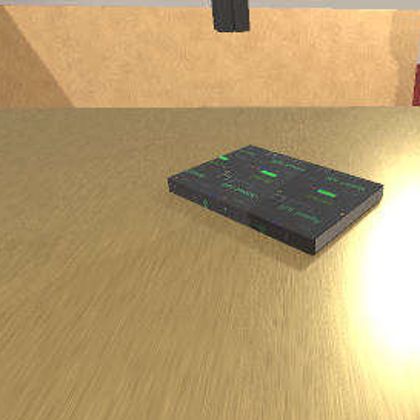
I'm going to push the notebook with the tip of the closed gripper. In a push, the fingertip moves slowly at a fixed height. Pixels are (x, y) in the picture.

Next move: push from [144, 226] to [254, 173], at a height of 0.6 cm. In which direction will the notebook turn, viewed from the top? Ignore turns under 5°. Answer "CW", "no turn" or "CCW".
CW
